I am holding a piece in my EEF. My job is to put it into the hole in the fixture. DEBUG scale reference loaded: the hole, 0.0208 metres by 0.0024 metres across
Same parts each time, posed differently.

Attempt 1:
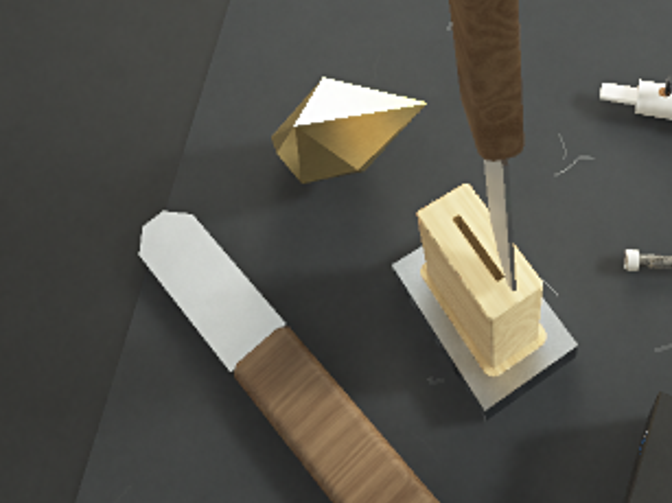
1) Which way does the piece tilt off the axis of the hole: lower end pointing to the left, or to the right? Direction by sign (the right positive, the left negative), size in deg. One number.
2
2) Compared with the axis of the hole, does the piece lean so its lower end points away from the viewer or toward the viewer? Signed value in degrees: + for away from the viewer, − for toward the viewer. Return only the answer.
-4
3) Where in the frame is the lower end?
[504, 270]
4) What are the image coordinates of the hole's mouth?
[477, 247]
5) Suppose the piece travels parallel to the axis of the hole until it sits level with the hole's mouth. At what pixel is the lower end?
[504, 274]

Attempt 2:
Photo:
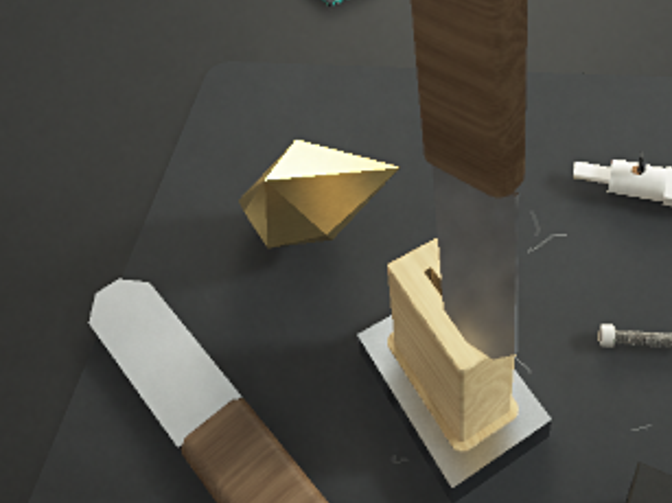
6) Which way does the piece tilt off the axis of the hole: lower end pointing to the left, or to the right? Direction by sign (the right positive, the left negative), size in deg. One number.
2
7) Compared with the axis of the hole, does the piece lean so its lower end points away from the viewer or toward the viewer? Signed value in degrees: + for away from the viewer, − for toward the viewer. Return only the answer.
-3
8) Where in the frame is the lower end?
[480, 350]
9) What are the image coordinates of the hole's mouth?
[449, 299]
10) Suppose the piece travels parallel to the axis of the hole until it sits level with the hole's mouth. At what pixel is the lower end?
[479, 358]

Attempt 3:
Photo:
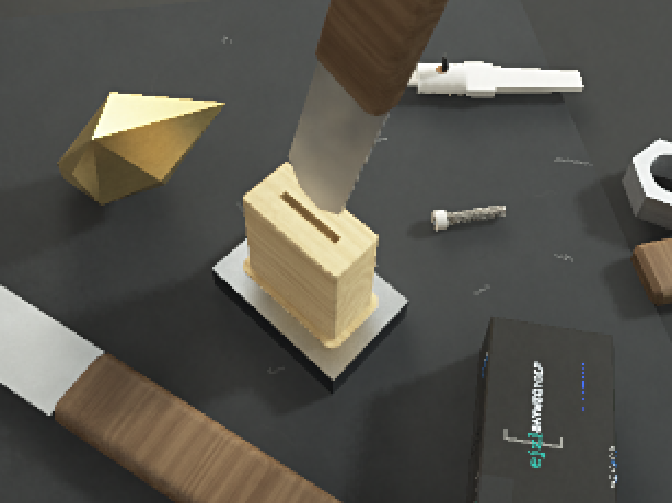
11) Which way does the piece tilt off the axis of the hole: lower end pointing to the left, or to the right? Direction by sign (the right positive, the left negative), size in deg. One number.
-9
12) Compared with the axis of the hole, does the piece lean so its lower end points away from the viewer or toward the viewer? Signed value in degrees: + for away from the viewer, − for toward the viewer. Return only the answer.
10
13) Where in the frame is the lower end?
[309, 197]
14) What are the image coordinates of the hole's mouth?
[309, 217]
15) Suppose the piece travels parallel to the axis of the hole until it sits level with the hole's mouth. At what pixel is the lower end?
[309, 217]

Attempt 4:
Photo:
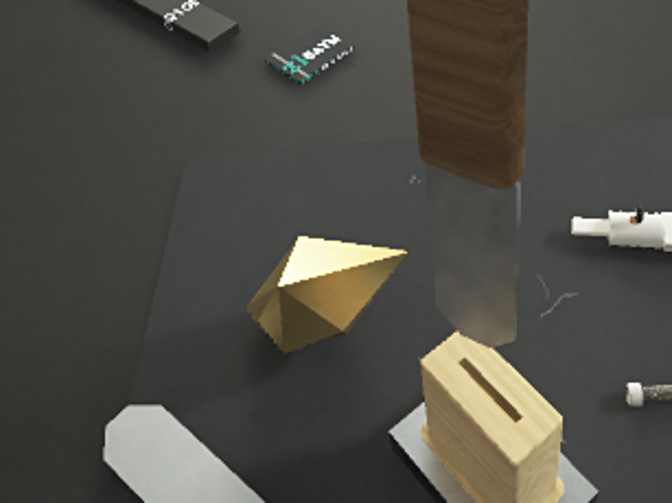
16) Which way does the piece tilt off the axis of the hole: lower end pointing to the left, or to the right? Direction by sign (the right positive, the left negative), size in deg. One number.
0
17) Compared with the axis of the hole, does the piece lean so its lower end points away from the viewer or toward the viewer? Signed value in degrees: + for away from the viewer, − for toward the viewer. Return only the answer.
0
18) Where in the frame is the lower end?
[476, 341]
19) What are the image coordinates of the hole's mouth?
[489, 389]
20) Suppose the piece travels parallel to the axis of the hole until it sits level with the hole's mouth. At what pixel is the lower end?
[477, 384]

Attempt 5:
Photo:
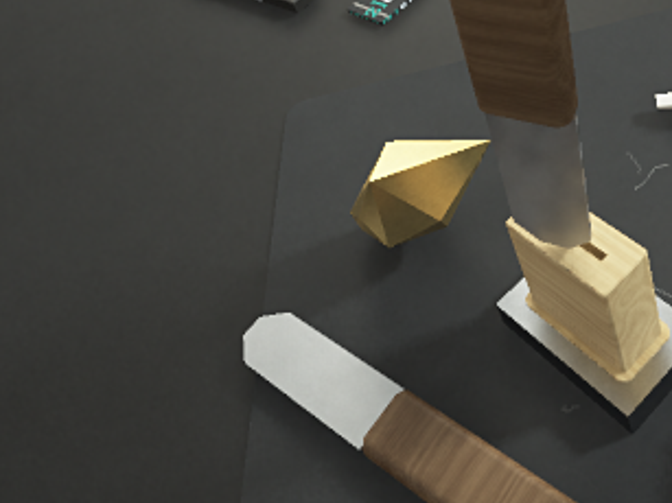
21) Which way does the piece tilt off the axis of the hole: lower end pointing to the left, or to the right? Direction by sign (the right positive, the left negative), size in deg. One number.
-3
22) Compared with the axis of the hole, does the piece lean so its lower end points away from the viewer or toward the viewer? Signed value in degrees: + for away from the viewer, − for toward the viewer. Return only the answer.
10
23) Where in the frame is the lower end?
[555, 244]
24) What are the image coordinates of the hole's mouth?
[573, 236]
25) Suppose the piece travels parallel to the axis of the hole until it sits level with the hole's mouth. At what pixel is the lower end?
[555, 245]

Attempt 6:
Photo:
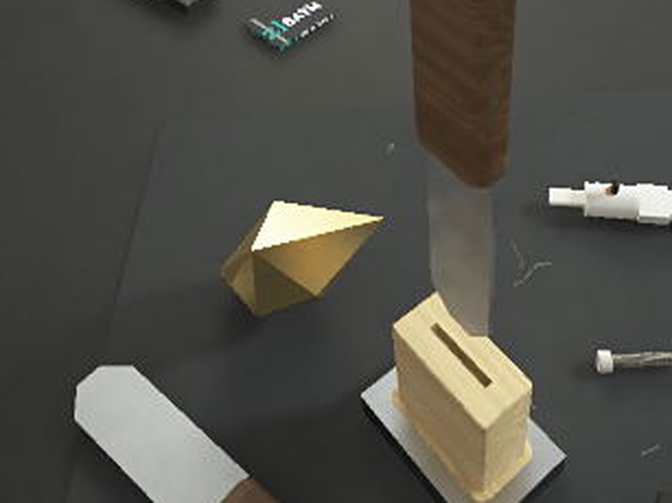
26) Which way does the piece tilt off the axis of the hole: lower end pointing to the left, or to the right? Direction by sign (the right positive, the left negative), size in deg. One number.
0
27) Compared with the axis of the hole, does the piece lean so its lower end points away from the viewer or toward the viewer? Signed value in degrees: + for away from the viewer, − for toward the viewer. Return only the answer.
0
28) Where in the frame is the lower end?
[460, 324]
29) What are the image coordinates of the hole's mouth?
[460, 354]
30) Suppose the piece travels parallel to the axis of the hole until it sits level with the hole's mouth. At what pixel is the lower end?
[460, 354]

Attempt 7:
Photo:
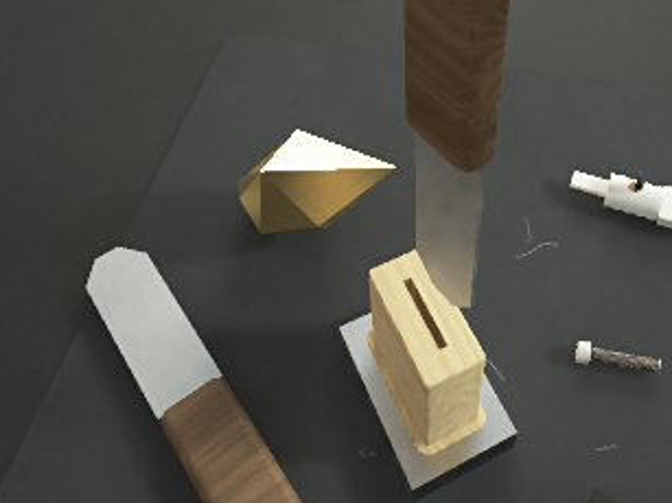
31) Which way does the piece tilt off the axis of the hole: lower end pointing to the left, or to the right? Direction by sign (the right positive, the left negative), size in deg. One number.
0
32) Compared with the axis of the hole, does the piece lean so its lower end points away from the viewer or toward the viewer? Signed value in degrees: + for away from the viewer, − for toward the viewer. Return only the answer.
0
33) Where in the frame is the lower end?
[443, 294]
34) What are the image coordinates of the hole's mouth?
[424, 312]
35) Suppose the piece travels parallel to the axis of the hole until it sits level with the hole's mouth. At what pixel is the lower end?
[442, 315]
